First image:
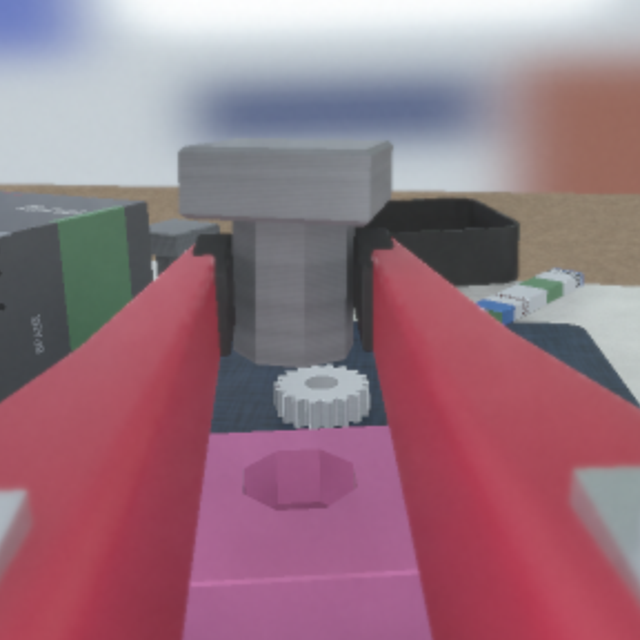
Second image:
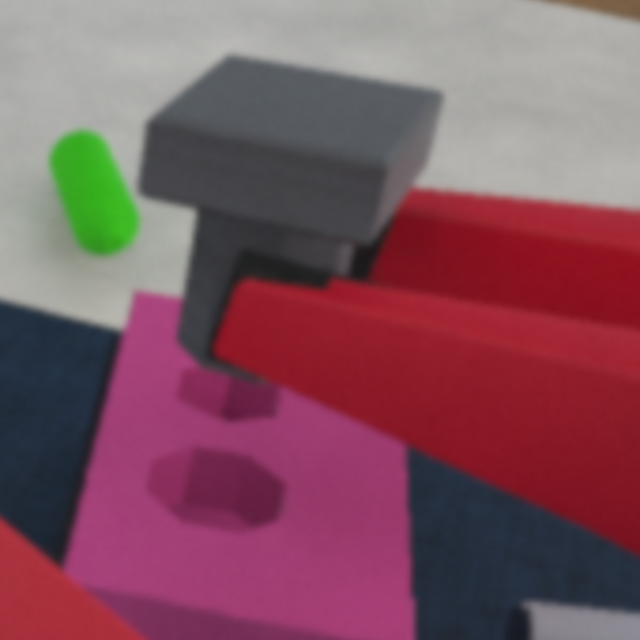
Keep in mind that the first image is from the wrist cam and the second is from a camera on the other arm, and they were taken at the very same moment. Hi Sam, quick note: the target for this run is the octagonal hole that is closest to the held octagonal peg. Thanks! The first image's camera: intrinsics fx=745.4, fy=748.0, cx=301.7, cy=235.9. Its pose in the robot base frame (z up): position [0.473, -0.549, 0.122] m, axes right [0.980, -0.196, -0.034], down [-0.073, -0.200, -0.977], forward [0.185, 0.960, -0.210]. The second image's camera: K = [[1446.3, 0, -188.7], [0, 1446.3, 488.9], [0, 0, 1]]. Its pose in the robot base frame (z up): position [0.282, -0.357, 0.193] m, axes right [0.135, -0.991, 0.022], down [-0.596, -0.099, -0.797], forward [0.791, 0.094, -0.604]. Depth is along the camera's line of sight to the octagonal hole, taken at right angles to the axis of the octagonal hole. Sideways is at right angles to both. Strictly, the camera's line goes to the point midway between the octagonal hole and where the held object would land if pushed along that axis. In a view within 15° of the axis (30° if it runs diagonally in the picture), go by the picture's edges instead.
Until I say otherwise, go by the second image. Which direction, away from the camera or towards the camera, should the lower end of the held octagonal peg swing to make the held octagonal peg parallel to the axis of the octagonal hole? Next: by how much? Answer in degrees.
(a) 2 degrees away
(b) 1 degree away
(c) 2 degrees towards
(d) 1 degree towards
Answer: a
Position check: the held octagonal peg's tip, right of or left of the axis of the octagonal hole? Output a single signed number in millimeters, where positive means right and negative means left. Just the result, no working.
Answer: 0.2
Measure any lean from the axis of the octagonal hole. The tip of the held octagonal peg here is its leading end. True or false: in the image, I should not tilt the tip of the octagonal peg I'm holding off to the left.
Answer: False
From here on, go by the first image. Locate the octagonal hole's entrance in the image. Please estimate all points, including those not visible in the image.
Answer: x=299, y=477
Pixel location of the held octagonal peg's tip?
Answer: x=293, y=347
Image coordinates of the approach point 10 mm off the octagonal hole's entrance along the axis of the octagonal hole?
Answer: x=297, y=434
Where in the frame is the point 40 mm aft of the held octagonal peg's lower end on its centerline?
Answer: x=294, y=153
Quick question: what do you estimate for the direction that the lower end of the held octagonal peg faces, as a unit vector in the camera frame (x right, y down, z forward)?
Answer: [-0.01, 0.98, 0.18]
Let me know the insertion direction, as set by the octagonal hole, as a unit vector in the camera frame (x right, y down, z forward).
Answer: [0.03, 0.98, 0.21]
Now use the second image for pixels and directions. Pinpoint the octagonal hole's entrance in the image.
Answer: x=216, y=487
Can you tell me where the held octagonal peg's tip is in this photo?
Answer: x=251, y=346
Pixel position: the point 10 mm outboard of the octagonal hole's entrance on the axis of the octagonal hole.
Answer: x=227, y=442
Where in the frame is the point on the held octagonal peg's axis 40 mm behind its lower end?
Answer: x=297, y=115
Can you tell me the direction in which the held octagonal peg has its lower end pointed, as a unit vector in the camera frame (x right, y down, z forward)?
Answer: [0.00, 0.83, 0.56]
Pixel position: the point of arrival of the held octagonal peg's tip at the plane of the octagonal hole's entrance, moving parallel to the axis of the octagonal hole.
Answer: x=217, y=488
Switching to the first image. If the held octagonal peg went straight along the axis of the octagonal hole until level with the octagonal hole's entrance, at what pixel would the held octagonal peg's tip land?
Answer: x=298, y=477
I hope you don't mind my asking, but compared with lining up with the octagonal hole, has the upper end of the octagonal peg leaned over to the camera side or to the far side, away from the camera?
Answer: Far side
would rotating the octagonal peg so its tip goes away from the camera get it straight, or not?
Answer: yes
